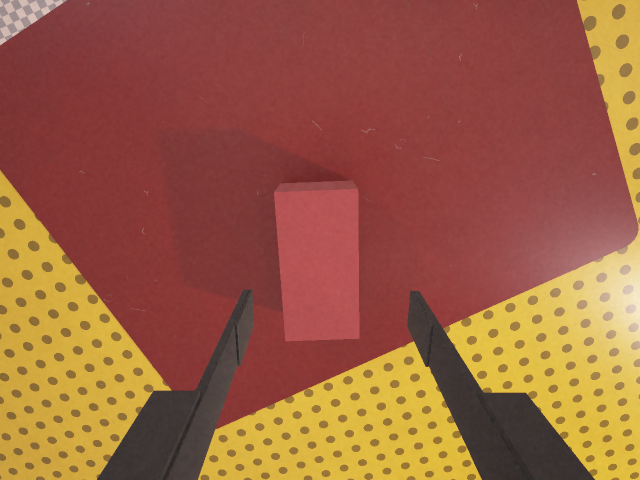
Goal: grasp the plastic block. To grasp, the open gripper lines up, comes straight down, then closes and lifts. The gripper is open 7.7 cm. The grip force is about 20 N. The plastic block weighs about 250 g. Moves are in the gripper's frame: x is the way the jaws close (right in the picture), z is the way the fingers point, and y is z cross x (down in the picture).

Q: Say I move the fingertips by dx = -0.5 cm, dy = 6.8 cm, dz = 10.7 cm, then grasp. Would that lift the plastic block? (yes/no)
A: yes

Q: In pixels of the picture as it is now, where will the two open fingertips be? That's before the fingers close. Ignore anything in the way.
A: (273, 320) and (364, 321)

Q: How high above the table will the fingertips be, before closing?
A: 1.6 cm

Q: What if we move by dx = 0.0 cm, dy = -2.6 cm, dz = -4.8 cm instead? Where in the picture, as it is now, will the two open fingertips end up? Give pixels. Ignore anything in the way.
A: (226, 303) and (448, 305)

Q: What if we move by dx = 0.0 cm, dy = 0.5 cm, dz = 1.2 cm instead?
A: (257, 304) and (402, 306)

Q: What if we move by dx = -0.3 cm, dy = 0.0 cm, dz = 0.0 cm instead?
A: (247, 307) and (403, 308)

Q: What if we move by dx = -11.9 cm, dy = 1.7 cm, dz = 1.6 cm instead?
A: (42, 320) and (182, 321)
